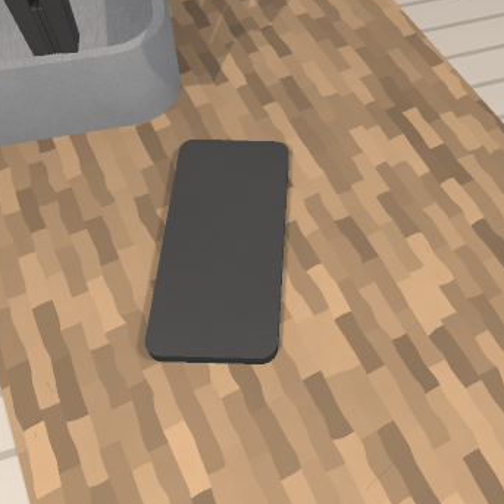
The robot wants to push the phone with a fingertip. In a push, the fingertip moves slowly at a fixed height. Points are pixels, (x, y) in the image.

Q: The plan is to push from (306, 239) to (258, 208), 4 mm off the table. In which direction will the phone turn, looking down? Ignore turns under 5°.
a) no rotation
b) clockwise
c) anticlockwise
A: c
